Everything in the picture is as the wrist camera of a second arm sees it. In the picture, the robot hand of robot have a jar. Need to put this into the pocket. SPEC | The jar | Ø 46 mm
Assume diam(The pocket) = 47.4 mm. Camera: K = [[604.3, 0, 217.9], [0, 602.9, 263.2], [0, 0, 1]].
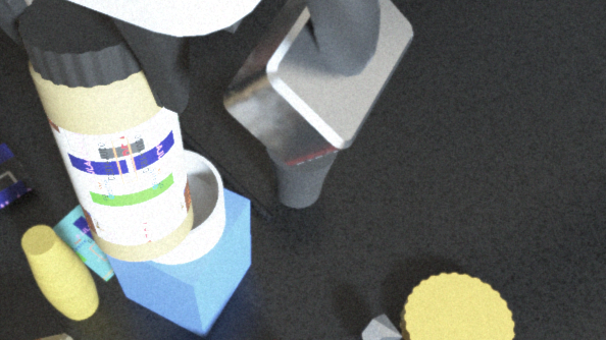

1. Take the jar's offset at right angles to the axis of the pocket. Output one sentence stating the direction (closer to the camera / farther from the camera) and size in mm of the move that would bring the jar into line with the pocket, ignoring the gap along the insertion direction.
Move it 16.0 mm farther from the camera.

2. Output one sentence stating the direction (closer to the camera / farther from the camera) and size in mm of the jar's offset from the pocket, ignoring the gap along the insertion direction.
The jar is 16.0 mm closer to the camera.

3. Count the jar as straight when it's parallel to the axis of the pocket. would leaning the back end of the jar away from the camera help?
no

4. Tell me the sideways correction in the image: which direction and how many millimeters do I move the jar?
Right, 15.2 mm
